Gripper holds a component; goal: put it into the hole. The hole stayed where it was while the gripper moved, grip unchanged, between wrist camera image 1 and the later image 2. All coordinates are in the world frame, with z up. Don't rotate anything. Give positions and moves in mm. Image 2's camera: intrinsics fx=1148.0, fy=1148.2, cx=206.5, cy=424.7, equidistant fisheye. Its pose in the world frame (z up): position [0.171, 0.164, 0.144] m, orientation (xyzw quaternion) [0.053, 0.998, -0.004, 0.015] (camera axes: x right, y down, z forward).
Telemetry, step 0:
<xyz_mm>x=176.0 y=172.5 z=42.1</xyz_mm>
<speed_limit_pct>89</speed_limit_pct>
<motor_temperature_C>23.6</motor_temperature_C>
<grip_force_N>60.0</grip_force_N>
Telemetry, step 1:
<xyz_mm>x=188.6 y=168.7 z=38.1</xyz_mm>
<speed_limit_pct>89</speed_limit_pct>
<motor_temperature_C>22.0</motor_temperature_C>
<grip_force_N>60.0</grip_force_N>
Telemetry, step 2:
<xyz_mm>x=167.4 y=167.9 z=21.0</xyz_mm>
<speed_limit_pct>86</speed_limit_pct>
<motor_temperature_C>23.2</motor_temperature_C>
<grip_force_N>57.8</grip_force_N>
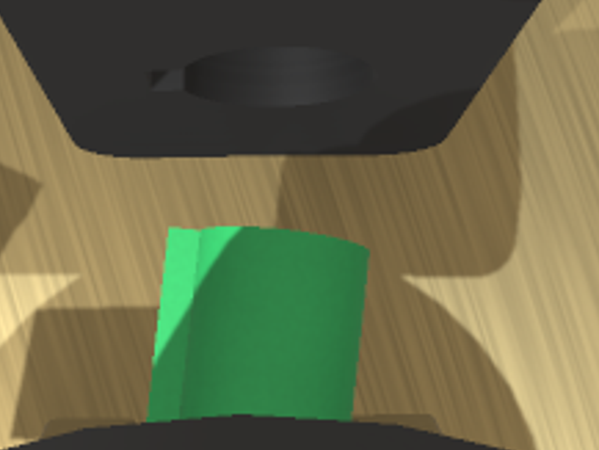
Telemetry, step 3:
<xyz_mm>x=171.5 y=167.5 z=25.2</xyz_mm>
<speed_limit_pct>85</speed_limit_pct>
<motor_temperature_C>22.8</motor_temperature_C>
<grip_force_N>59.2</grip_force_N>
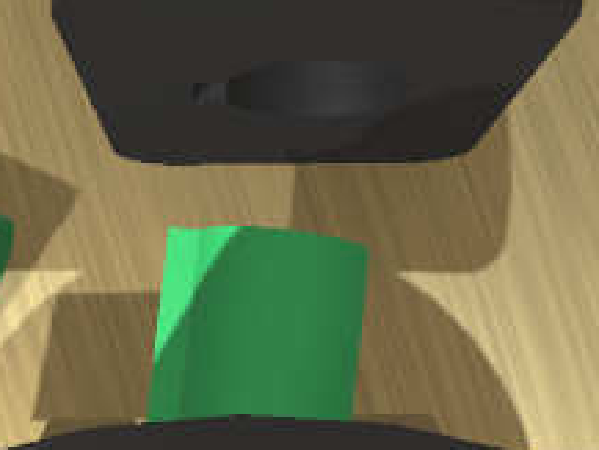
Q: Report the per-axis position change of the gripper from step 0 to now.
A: x=-4.5 y=-5.0 z=-16.9

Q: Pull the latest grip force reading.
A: 59.2 N
